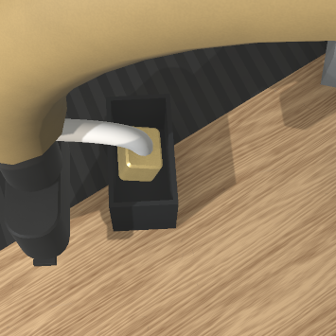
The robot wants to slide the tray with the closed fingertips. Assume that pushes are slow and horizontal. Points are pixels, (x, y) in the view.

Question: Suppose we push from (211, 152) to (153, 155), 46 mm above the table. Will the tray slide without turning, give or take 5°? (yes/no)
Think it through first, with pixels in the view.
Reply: In the view, it goes mostly left.
The center of mass is at (141, 165). Projected to the push's height, it's at (140, 155).
The push's line passes through the center of mass.
Pushing left, through the center of mass, slides it with almost no turn.
Answer: yes
